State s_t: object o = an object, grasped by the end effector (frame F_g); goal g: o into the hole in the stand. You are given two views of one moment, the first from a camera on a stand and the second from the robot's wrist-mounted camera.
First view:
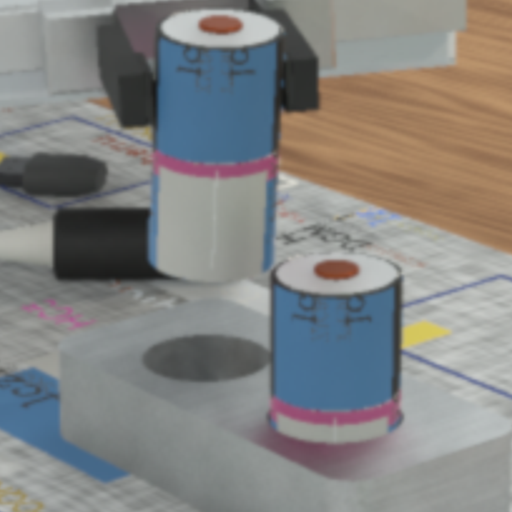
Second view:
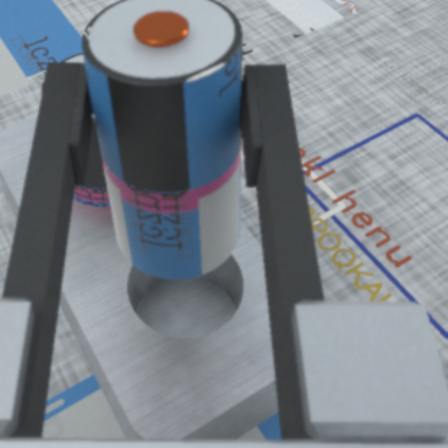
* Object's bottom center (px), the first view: (211, 259)
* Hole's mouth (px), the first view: (206, 357)
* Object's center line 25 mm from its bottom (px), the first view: (215, 145)
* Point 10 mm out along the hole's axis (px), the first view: (205, 313)
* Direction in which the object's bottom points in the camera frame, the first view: [0.01, 0.88, 0.47]
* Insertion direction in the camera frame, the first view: [0.05, 0.90, 0.43]
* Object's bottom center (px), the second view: (178, 227)
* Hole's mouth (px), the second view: (185, 283)
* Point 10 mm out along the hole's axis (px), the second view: (184, 259)
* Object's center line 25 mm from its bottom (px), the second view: (170, 142)
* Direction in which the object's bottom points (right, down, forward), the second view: [0.06, 0.75, 0.65]
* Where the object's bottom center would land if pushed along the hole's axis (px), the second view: (179, 283)
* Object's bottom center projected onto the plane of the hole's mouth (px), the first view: (212, 357)
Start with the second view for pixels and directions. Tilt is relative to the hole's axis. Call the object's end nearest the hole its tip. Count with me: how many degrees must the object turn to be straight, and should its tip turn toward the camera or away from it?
3 degrees, away from the camera.
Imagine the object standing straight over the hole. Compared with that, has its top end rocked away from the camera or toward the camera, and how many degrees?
Away from the camera, 3 degrees.
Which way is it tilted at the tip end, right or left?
right
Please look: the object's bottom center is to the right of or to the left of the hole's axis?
Left
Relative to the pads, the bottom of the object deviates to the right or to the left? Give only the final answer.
Right
